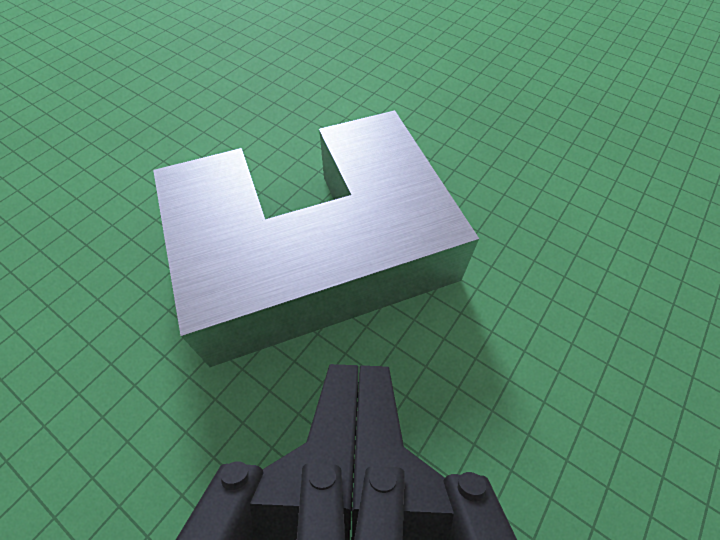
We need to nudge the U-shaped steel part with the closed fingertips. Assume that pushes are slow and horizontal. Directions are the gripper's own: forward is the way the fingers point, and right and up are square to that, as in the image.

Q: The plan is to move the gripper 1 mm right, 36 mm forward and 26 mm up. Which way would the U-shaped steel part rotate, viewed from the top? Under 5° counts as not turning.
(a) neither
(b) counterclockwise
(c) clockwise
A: b

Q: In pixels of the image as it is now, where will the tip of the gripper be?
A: (366, 242)

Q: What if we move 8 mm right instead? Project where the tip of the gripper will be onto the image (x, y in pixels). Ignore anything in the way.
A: (390, 384)

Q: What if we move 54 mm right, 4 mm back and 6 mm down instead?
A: (570, 421)

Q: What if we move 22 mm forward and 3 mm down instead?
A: (361, 345)
